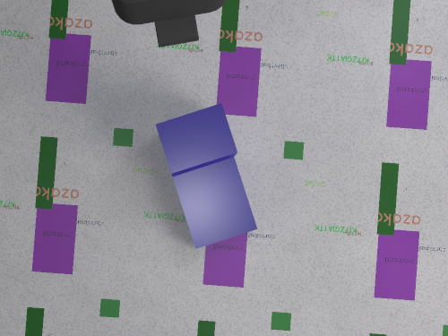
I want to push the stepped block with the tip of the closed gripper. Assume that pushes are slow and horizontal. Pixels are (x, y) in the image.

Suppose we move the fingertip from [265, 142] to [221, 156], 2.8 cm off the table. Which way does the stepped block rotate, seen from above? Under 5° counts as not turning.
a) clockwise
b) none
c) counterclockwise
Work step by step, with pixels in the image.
In the image, it goes mostly left.
The center of mass is at [202, 163].
The push's line passes through the center of mass.
Pushing left, through the center of mass, slides it with almost no turn.
Answer: b
